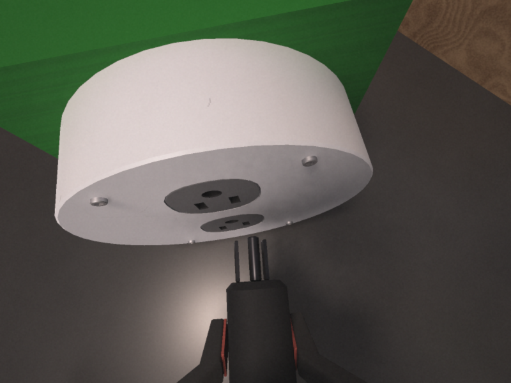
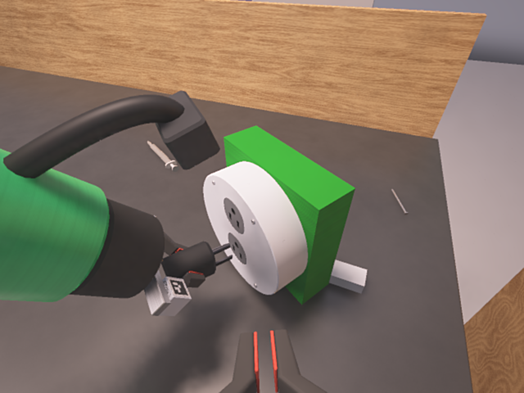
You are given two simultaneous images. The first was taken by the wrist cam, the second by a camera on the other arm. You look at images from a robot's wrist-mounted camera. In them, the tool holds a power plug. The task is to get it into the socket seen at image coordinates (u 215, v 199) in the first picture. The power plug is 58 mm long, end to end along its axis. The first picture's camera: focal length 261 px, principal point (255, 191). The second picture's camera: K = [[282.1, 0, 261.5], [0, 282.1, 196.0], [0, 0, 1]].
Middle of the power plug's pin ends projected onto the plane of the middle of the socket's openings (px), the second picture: (240, 241)
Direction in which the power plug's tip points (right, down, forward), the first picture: [-0.07, -0.95, 0.31]

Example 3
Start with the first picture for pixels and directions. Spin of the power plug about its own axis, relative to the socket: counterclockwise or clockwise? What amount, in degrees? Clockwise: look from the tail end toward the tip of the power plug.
Clockwise, 11.5°
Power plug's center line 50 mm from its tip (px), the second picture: (176, 272)
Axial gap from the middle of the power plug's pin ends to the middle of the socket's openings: 12.4 mm

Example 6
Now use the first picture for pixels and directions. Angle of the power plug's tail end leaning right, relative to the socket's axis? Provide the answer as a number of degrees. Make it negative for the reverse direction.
-6.3

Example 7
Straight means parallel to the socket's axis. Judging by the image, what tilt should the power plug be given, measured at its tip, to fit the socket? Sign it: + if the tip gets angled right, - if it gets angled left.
-6.3°
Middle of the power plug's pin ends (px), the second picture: (229, 248)

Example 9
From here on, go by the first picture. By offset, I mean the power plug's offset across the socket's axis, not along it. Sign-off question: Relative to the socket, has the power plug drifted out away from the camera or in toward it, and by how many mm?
Out away from the camera, 25.9 mm

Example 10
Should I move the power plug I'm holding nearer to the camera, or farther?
I should move it nearer.
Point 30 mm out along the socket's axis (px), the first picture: (227, 287)

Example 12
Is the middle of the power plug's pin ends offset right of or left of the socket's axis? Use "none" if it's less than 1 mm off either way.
Right

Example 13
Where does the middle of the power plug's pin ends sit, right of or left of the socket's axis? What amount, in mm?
Right, 11.4 mm
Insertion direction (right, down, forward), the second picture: [0.80, -0.40, 0.45]
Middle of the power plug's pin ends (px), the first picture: (251, 239)
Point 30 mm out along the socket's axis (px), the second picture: (203, 231)
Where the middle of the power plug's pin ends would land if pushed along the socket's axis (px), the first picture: (246, 212)
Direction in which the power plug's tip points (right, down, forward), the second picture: [0.86, -0.34, 0.38]
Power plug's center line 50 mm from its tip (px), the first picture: (259, 371)
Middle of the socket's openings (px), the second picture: (233, 216)
